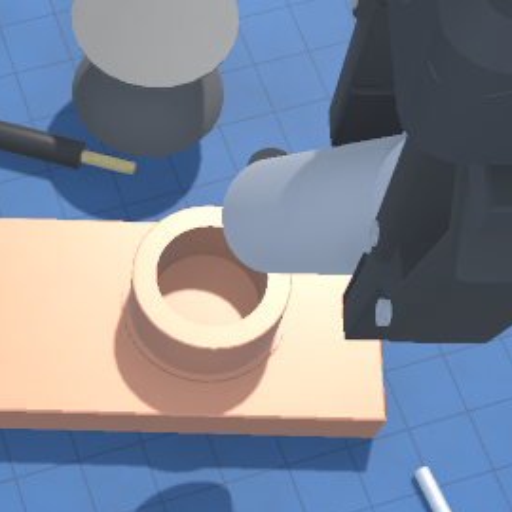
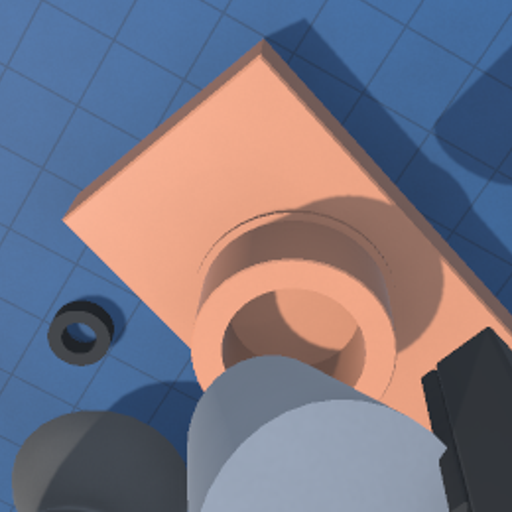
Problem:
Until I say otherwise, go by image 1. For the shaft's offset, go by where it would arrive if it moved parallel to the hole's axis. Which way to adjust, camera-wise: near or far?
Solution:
Far.
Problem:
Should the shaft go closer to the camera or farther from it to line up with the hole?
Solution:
Farther
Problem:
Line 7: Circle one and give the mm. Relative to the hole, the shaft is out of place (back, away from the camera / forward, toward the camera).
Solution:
Forward, toward the camera, 1.8 mm
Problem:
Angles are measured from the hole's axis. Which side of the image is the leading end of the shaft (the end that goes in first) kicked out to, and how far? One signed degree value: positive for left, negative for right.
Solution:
25°
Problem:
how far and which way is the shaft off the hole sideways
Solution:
11.5 mm right
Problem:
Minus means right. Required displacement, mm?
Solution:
11.5 mm
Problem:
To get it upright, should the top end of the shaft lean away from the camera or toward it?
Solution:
away
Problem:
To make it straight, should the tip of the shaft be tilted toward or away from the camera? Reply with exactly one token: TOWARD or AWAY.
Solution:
TOWARD
